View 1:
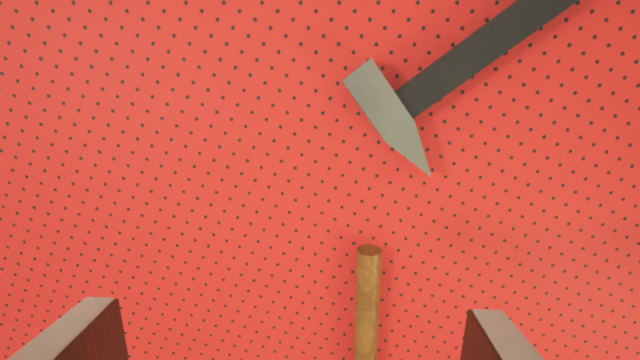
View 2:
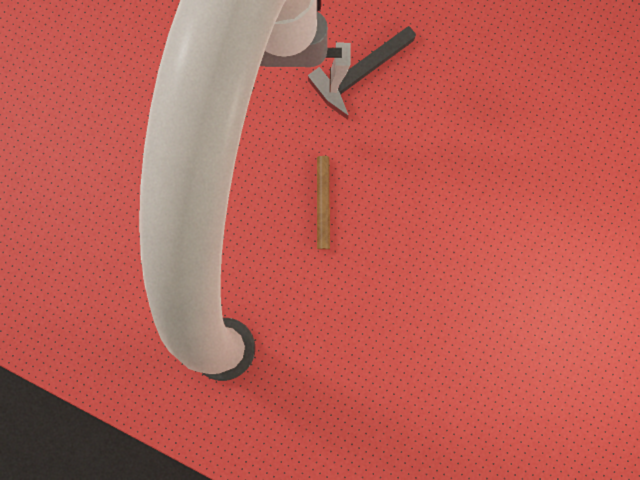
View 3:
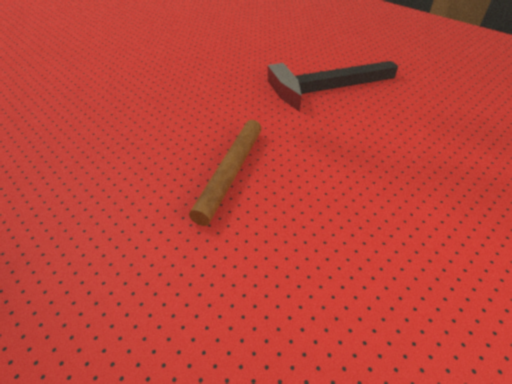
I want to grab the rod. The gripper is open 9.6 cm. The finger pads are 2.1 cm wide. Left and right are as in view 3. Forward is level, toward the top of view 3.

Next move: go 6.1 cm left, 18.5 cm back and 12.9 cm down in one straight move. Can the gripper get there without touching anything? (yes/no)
yes
